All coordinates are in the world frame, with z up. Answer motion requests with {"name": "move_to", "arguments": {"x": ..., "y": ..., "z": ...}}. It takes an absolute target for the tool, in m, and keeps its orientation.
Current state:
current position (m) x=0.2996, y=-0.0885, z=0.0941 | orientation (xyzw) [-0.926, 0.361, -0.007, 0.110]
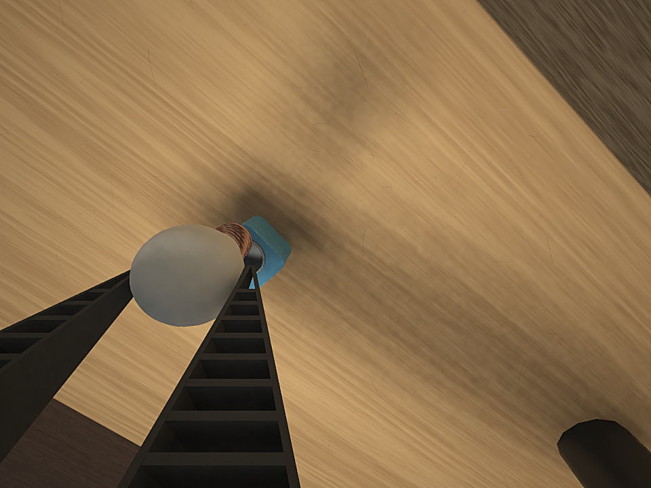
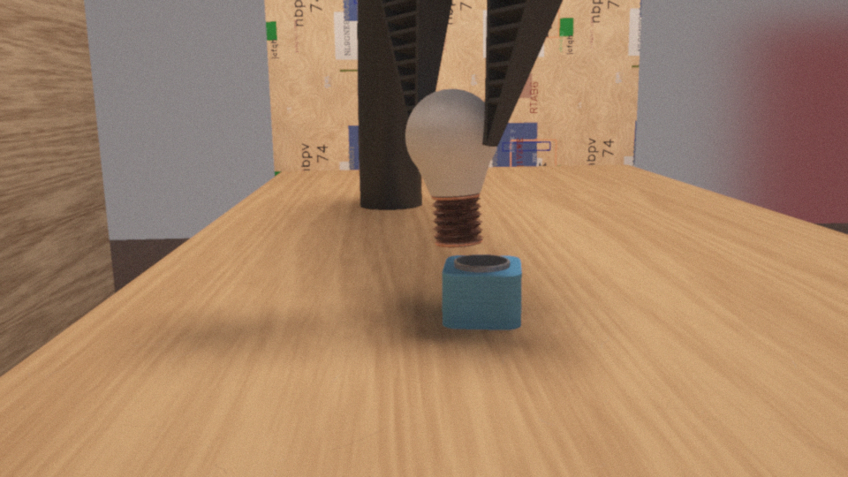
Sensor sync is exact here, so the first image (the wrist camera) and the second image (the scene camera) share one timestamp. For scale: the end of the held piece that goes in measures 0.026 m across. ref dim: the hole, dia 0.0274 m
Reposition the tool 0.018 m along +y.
{"name": "move_to", "arguments": {"x": 0.2996, "y": -0.0705, "z": 0.0941}}
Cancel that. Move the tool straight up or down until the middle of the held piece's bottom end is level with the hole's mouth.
{"name": "move_to", "arguments": {"x": 0.2996, "y": -0.0885, "z": 0.0818}}
